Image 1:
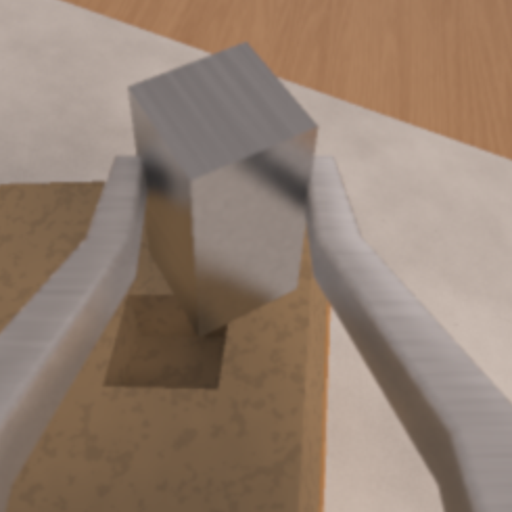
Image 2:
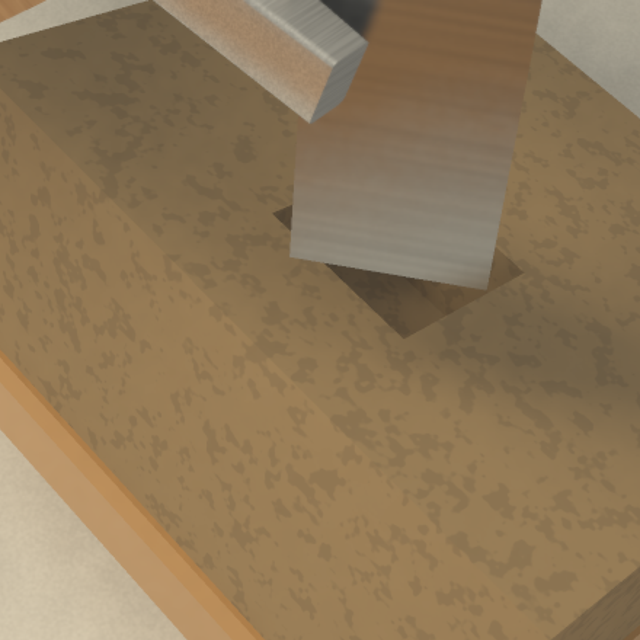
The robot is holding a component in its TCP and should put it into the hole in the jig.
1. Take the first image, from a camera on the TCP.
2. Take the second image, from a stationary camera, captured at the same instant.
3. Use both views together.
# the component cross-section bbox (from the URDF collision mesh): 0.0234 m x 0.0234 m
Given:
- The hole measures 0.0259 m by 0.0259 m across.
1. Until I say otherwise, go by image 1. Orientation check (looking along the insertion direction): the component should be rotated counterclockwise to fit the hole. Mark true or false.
False

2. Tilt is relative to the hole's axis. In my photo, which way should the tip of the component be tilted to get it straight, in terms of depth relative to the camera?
Toward the camera

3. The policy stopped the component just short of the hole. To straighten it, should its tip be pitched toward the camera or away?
Its tip should be pitched toward the camera.

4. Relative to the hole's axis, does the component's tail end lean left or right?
Right

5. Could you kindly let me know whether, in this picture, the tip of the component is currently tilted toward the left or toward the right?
The tip is tilted toward the left.

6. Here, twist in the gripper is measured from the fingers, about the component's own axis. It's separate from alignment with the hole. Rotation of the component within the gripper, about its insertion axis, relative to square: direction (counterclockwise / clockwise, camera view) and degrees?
counterclockwise, 29°

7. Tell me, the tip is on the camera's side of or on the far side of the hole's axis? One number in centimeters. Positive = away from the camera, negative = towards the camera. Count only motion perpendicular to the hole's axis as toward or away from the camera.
0.0

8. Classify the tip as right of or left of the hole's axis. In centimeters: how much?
Right, 1.5 cm
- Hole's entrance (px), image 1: x=170, y=338
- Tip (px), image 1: x=221, y=270
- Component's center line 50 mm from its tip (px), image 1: x=220, y=111
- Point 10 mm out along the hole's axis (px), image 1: x=161, y=310
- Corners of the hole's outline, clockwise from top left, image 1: x=127, y=294, x=232, y=294, x=218, y=389, x=102, y=386
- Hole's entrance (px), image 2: x=400, y=243
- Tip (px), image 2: x=402, y=209
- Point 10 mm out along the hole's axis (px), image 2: x=424, y=190
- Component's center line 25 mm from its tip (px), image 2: x=423, y=38
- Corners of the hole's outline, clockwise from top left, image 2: x=271, y=213, x=397, y=159, x=524, y=272, x=403, y=339
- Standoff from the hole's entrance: 1.7 cm
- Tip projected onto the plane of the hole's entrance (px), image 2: x=360, y=304
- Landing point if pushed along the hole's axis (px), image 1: x=232, y=319

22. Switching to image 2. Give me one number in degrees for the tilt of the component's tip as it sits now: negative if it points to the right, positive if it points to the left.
-13°
